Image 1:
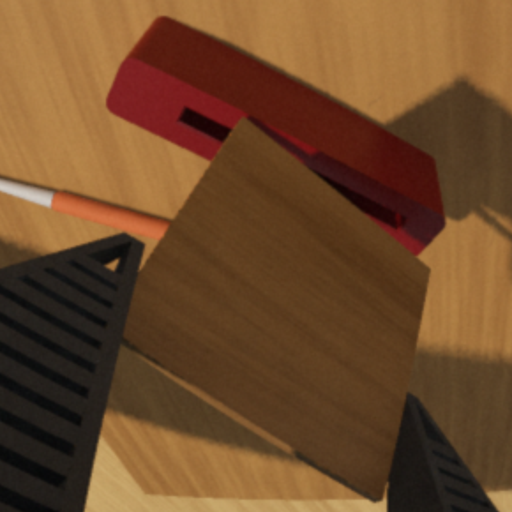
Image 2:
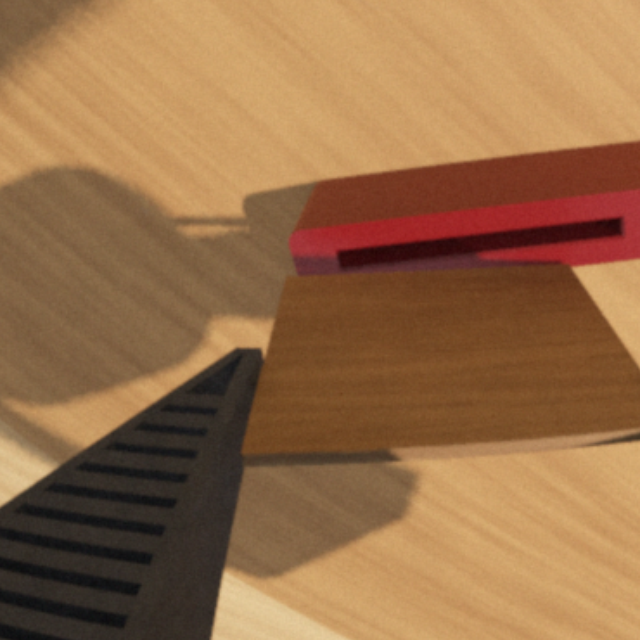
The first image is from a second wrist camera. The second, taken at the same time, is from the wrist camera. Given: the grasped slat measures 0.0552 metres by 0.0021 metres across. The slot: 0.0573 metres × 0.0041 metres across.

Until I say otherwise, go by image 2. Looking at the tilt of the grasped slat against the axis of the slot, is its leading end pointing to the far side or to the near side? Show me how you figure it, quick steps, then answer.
If it were straight, the grasped slat would be seen about 31° from end-on
It's seen about 22° from end-on
Its tail end leans 31 - 22 = 9° to the near side, so its leading end points to the far side
Answer: Far side
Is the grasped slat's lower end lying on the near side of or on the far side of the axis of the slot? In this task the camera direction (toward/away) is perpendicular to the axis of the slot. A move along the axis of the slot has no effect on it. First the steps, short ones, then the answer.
Image 2: leading end at [429, 275], slot at [478, 244]
Image 1: leading end at [339, 197], slot at [297, 172]
Let g be the gap along the axis, d the offset away from image 2's camera, and s the offset to the right in image 2
s ≈ -9.1 mm
In image 2 it looks 6.0 mm out along the axis: 0.47 g + 0.88 d + 0.06 s = 6.0
In image 1 it looks 4.3 mm out along the axis: 0.57 g - 0.68 d - 0.46 s = 4.3
Solving: g = 5.5 mm, d = 4.5 mm
Answer: Far side
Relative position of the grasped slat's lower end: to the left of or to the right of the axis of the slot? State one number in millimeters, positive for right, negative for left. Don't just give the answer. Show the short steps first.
Leading end at [429, 275], slot at [478, 244]
Gap along the axis ≈ 5.4 mm
Pushed straight in, it lands at [430, 261]
Its miss has a component of 45.9 px left
Scale that way ≈ 5.05 px/mm
Offset = 45.9 / 5.05 = 9.1 mm
Answer: -9.1
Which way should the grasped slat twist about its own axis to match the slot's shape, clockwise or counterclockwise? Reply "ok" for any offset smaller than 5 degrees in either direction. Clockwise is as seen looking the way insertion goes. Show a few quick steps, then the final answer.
Across its leading end, its midline runs from [288, 280] to [567, 268]
Matched to the slot, that would run from [291, 299] to [566, 249]
So it's rolled about 8° clockwise
Answer: Counterclockwise
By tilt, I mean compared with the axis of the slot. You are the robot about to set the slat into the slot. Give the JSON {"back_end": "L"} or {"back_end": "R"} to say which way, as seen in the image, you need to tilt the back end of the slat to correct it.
{"back_end": "L"}
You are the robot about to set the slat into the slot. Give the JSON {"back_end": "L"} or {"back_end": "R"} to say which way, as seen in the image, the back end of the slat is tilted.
{"back_end": "R"}
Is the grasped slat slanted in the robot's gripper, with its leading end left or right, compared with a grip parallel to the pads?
Left
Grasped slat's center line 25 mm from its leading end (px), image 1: [309, 277]
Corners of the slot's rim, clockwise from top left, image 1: [185, 108], [407, 219], [397, 231], [178, 122]
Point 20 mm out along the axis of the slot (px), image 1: [289, 228]
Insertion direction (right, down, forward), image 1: [0.09, -0.63, 0.77]
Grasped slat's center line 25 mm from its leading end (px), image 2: [440, 331]
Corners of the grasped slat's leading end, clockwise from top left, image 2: [287, 275], [567, 263], [566, 273], [288, 285]
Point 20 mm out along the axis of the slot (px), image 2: [477, 298]
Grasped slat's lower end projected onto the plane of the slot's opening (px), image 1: [340, 183]
